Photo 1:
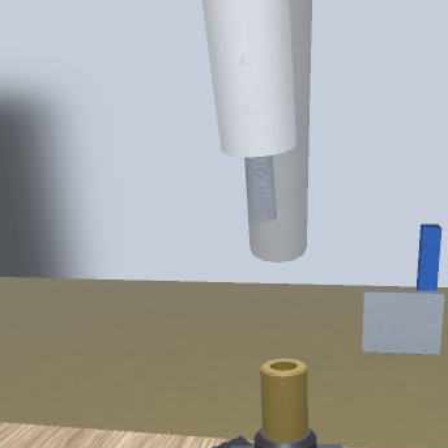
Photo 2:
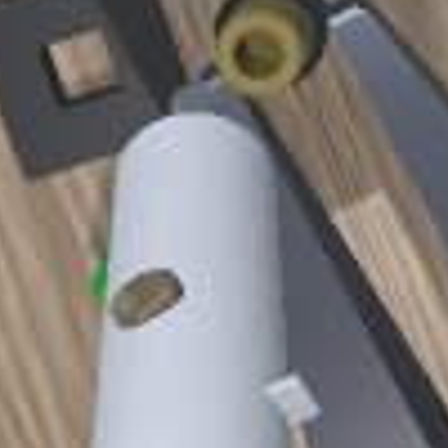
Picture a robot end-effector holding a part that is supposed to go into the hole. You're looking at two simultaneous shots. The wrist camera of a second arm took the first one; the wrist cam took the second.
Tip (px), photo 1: [264, 217]
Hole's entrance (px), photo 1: [283, 365]
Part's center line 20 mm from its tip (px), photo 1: [253, 86]
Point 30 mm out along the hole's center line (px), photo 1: [280, 188]
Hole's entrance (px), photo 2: [258, 54]
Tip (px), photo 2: [195, 106]
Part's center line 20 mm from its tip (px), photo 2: [194, 246]
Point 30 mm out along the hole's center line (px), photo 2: [224, 115]
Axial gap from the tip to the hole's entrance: 25.4 mm
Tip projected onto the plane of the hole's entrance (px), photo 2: [228, 57]
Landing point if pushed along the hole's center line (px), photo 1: [269, 363]
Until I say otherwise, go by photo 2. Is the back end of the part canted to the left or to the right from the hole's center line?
Right
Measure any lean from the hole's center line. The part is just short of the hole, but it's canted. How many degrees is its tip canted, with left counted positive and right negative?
+6°
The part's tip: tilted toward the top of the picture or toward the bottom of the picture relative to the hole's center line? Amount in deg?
18° up
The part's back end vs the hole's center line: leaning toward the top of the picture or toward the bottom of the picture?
Down
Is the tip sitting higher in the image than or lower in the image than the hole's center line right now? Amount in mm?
0.3 mm lower
